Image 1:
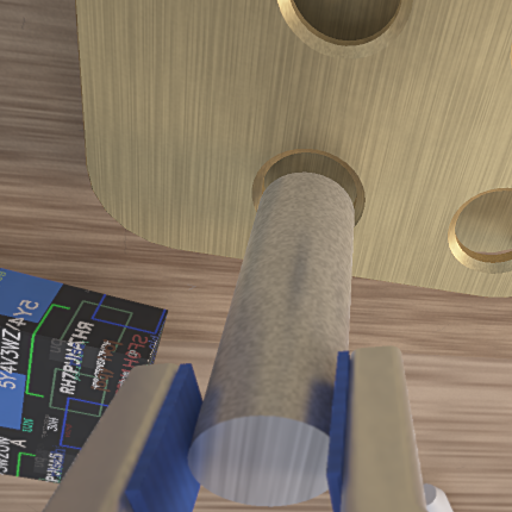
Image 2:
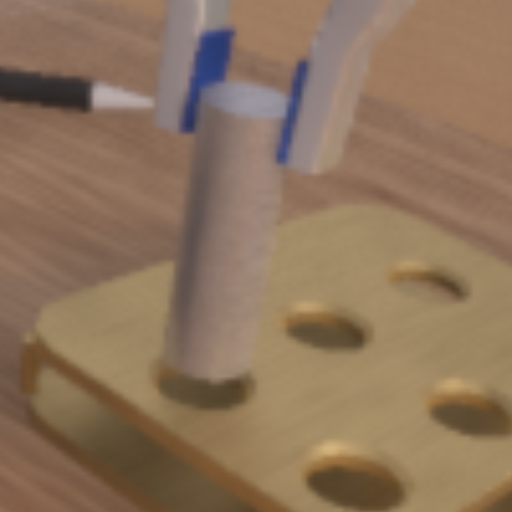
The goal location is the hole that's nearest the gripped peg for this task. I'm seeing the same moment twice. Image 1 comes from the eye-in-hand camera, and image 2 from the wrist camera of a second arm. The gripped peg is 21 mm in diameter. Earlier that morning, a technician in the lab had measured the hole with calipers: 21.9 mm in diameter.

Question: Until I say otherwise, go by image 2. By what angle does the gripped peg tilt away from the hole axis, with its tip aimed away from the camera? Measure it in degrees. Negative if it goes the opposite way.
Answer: 0
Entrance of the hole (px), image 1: (309, 198)
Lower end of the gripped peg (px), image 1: (307, 213)
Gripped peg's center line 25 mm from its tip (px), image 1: (295, 285)
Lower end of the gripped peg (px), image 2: (206, 356)
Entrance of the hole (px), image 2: (202, 379)
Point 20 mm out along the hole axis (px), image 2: (214, 304)
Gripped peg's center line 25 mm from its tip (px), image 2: (222, 260)
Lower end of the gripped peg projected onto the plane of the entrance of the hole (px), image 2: (202, 379)
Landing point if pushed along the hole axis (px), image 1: (309, 198)
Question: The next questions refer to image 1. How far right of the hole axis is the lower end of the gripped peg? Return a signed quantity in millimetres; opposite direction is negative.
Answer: 0.1
